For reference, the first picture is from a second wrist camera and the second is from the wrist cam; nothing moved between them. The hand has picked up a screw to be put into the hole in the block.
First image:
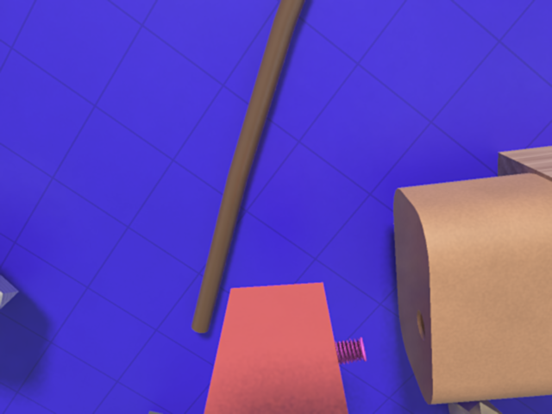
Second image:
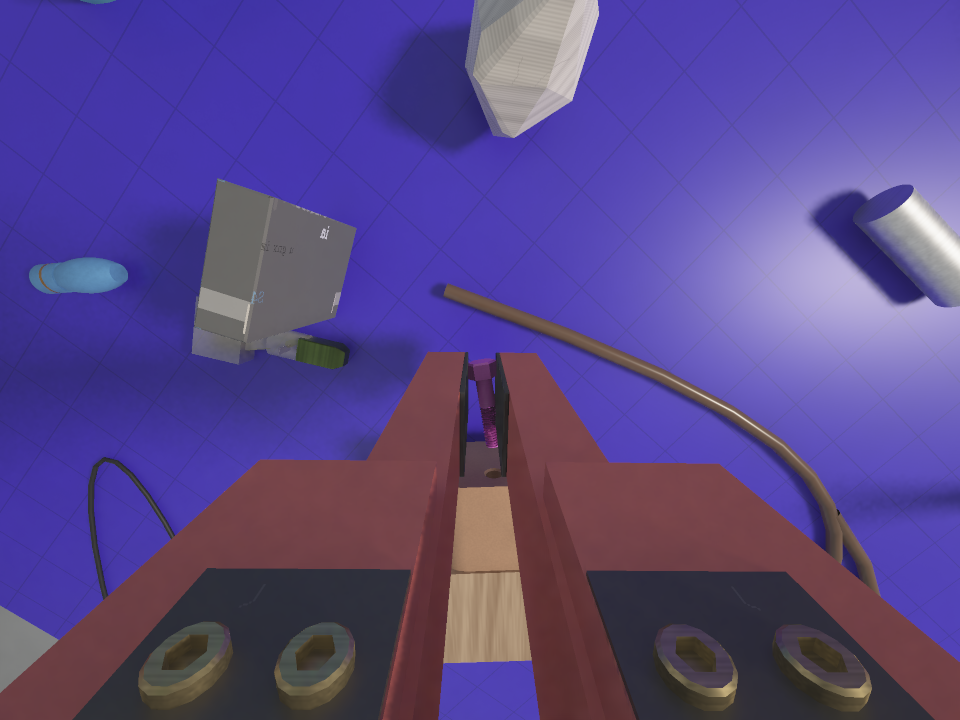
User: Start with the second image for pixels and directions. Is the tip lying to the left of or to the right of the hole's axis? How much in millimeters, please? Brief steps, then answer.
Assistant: Tip at (494, 444), hole at (493, 473)
Gap along the axis ≈ 16.1 mm
Pushed straight in, it lands at (495, 484)
Its miss has a component of 1.1 px right
Scale that way ≈ 2.62 px/mm
Offset = 1.1 / 2.62 = 0.4 mm
Answer: right, 0.4 mm
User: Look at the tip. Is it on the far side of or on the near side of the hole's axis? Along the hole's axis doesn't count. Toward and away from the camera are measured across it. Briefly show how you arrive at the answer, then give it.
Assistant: The second image: tip at (494, 444), hole at (493, 473)
The first image: tip at (364, 349), hole at (421, 324)
Let g be the gap along the axis, d the offset away from the second image's camera, and s the offset to the right in the second image
s ≈ 0.4 mm
In the second image it looks 9.8 mm out along the axis: 0.87 g + 0.5 d = 9.8
In the first image it looks 4.5 mm across the axis (down is positive): -0.58 d - 0.82 s = 4.5
Solving: g = 16.0 mm, d = -8.3 mm
Answer: near side
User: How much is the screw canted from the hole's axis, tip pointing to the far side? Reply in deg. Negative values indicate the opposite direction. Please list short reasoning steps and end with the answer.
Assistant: If it were straight, the screw would be seen about 64° from end-on
It's seen about 67° from end-on
Its rear end leans 67 - 64 = 3° to the far side, so its tip points to the near side
Answer: -3
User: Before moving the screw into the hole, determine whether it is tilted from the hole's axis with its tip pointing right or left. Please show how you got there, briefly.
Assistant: Tip at (494, 444)
30 mm back along its center line: (481, 364)
If it were straight, that would be at (491, 364)
The difference has a component of 10.2 px left
At about 2.89 px/mm, that's 10.2 / 2.89 = 3.5 mm
Its rear end leans asin(3.5 / 30) = 7° that way, so its tip points right
Answer: right
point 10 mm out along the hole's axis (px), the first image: (382, 328)
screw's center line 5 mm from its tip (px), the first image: (344, 352)
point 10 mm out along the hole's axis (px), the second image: (493, 449)
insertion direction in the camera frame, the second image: [0.04, 0.97, 0.22]
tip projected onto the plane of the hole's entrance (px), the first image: (430, 343)
